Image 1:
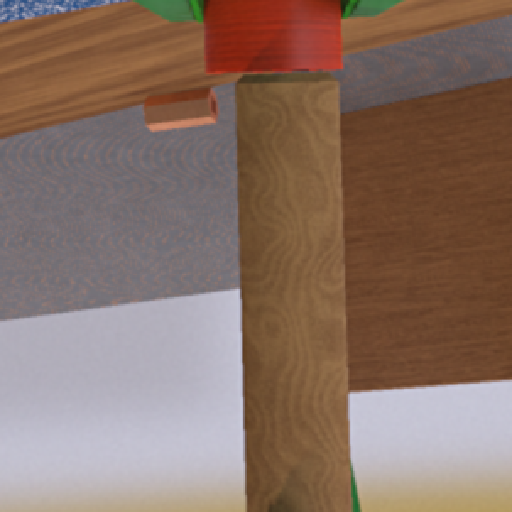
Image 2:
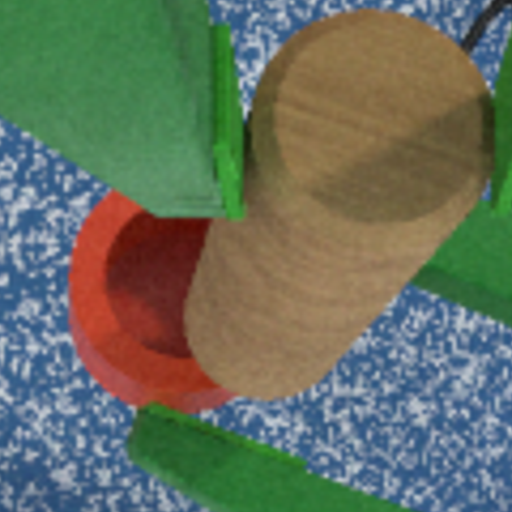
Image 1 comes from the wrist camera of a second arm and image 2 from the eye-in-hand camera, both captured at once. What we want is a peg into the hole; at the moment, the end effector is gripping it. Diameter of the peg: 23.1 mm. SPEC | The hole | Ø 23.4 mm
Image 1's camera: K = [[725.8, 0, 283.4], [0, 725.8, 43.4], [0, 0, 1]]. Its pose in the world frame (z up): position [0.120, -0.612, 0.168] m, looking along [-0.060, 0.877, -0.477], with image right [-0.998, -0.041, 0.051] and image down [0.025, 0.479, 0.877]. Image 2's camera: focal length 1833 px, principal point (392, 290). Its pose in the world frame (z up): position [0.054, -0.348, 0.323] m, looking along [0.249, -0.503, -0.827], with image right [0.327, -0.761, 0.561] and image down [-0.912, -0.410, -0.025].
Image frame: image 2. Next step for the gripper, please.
Shift the peg 11.1 mm left and 6.2 mm up in the image. Then push it straight in.

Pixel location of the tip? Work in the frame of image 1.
(286, 73)

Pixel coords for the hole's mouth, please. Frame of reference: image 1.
(274, 71)

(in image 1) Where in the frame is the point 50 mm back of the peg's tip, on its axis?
(292, 300)

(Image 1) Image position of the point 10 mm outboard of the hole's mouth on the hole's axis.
(275, 112)

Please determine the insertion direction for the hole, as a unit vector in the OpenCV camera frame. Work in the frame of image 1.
[-0.03, -1.00, 0.05]

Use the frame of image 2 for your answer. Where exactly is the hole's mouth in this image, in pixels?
(186, 277)

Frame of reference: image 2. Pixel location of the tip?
(264, 322)

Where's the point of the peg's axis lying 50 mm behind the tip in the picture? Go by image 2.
(310, 242)

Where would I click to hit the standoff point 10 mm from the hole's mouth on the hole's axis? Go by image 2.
(191, 262)

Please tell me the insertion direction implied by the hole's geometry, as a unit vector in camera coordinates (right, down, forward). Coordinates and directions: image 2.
[-0.18, 0.20, 0.96]

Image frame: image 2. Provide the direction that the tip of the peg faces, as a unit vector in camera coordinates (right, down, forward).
[-0.17, 0.20, 0.96]

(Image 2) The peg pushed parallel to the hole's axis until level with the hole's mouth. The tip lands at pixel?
(264, 322)

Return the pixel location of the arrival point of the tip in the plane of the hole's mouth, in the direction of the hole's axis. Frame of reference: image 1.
(286, 70)

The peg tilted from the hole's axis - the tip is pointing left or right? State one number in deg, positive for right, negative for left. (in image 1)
0

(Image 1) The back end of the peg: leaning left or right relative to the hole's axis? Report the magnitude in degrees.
0°
